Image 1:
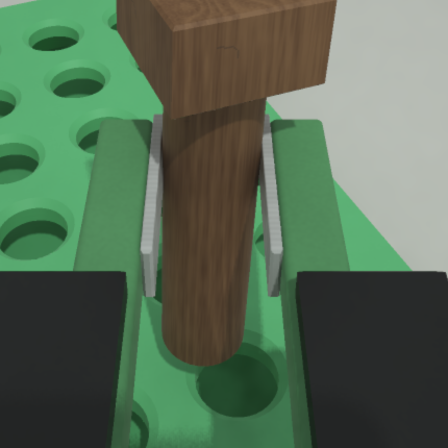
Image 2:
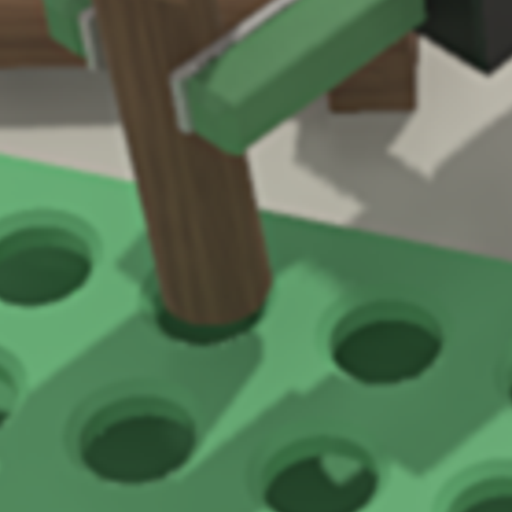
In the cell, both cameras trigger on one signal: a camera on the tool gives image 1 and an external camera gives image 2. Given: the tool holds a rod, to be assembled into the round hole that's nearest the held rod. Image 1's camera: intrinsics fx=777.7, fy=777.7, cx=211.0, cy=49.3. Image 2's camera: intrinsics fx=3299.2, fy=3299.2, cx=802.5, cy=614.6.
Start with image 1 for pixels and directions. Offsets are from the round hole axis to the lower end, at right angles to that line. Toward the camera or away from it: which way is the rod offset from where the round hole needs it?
Away
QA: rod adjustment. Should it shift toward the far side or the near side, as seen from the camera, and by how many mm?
Near side, 3.0 mm
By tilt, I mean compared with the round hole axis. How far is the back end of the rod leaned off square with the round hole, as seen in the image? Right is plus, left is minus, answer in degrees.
2°
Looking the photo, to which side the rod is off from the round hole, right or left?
Left
